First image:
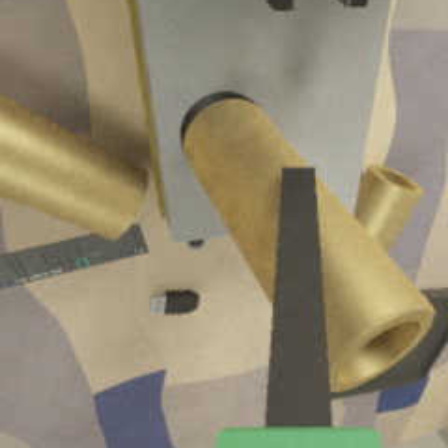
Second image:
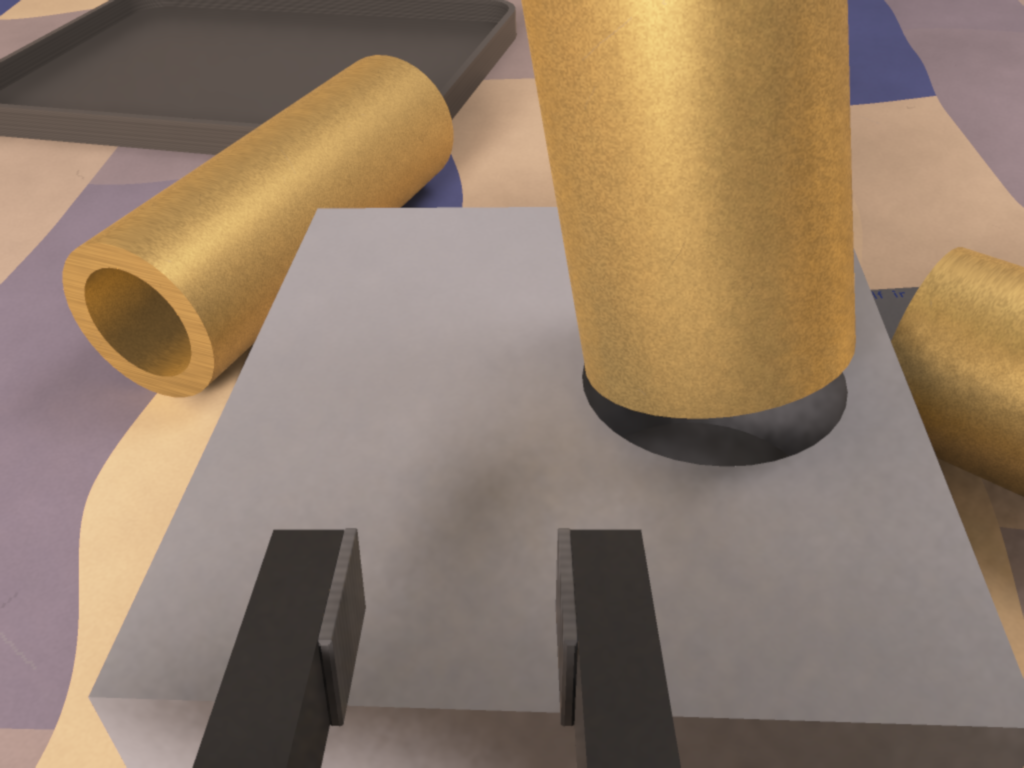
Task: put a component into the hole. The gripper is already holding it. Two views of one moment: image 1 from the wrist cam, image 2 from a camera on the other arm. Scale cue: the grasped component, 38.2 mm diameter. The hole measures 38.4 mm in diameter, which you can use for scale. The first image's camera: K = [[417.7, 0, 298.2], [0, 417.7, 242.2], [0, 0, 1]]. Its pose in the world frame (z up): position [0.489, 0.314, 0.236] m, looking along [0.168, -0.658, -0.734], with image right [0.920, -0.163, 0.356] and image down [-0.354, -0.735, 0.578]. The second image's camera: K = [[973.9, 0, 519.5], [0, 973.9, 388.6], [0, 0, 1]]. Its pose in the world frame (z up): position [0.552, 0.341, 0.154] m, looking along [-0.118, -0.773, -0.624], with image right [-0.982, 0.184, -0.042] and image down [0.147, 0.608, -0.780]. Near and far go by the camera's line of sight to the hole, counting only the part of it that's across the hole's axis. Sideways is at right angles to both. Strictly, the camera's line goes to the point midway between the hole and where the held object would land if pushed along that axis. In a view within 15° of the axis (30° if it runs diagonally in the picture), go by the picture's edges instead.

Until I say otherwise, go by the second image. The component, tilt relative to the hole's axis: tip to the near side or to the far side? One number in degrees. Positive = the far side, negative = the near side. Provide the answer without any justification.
-8
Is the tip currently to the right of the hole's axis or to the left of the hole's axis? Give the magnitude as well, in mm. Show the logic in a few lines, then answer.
Tip at [716, 348], hole at [712, 377]
Gap along the axis ≈ 5.3 mm
Pushed straight in, it lands at [713, 377]
Its miss has a component of 0.8 px right
Scale that way ≈ 6.9 px/mm
Offset = 0.8 / 6.9 = 0.1 mm
Final answer: 0.1 mm right
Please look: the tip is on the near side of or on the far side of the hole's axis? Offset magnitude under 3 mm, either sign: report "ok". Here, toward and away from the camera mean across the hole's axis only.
ok
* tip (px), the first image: [227, 141]
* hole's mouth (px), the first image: [225, 136]
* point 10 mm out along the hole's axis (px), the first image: [230, 145]
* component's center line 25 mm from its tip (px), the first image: [252, 175]
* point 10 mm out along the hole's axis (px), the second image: [718, 321]
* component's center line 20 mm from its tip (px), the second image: [702, 217]
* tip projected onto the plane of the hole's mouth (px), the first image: [224, 136]
